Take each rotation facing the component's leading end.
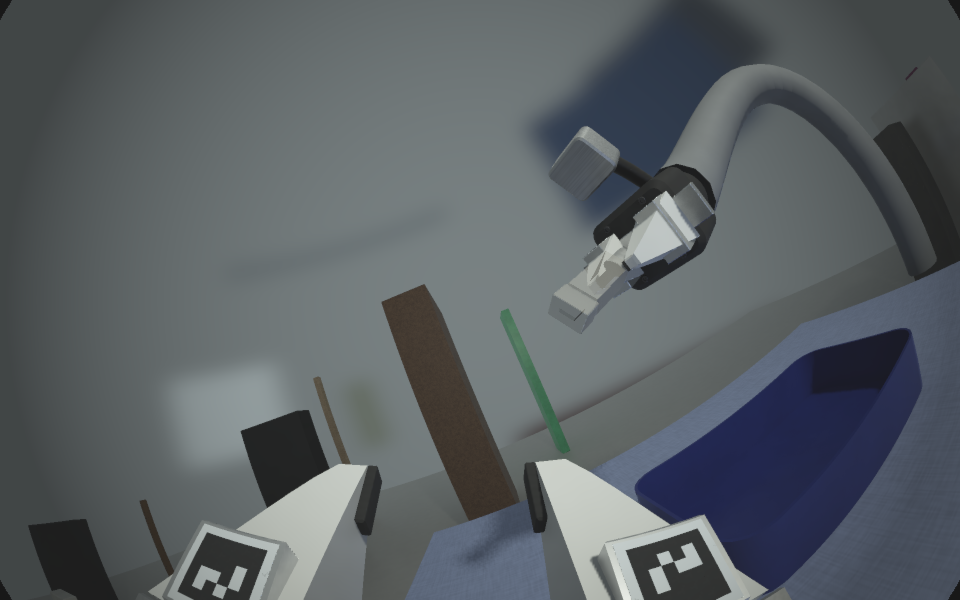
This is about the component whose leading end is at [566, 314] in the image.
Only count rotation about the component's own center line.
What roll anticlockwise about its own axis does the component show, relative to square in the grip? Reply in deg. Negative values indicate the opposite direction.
29.3
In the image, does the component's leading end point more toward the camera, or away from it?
Toward
